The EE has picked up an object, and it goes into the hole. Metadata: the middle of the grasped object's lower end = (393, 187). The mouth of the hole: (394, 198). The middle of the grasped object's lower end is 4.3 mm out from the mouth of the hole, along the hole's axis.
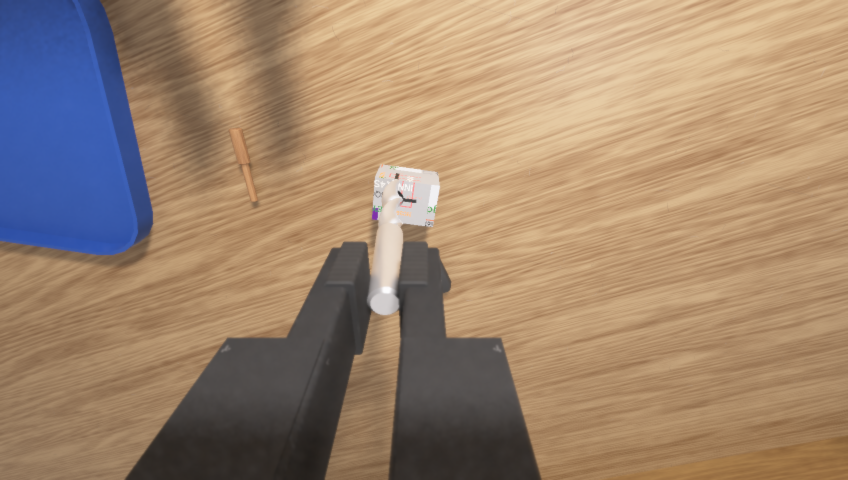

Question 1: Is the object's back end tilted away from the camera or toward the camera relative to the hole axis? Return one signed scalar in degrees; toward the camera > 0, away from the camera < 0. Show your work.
If it were straight, the object would be seen about 20° from end-on
It's seen about 21° from end-on
Its back end leans 21 - 20 = 1° away from the camera, so its leading end points toward the camera
Final answer: -1
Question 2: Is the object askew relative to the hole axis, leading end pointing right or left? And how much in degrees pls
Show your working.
Leading end at (393, 187)
50 mm back along its center line: (390, 228)
If it were straight, that would be at (383, 225)
The difference has a component of 7.3 px right
At about 2.32 px/mm, that's 7.3 / 2.32 = 3.1 mm
Its back end leans asin(3.1 / 50) = 4° that way, so its leading end points left
Final answer: 4° left
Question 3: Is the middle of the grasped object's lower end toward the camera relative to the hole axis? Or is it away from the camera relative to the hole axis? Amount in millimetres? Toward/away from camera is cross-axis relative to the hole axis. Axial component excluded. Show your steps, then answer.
Leading end at (393, 187), hole at (394, 198)
Gap along the axis ≈ 4.3 mm
Pushed straight in, it lands at (393, 184)
Its miss has a component of 13.4 px toward the camera
Scale that way ≈ 1.61 px/mm
Offset = 13.4 / 1.61 = 8.3 mm
Final answer: 8.3 mm toward
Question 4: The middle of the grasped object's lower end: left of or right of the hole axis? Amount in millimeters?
2.1 mm left
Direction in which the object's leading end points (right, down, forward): [-0.06, -0.49, 0.87]
